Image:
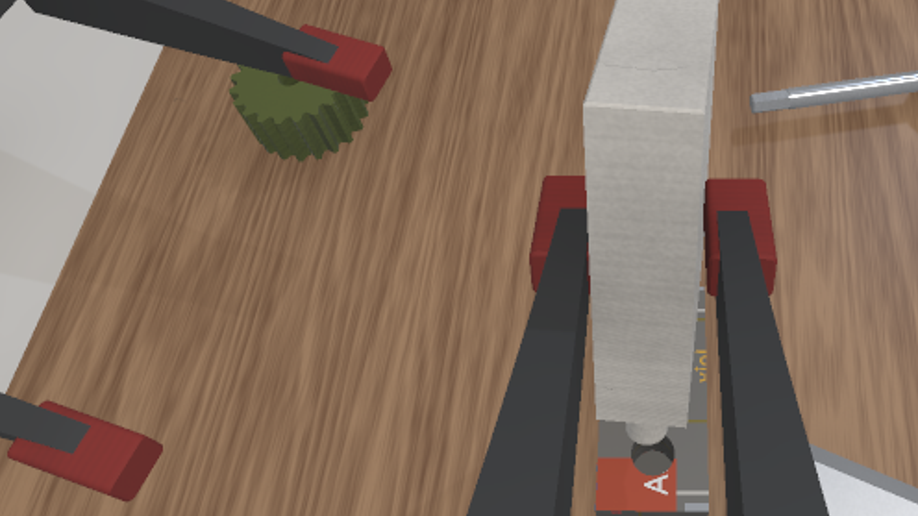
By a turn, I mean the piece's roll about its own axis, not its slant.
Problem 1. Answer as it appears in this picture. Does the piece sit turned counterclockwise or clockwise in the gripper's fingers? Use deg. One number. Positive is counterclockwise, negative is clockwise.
-5
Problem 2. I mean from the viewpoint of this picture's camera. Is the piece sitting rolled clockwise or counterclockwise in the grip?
Clockwise
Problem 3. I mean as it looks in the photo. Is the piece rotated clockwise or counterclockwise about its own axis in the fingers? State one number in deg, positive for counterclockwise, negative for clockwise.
-5
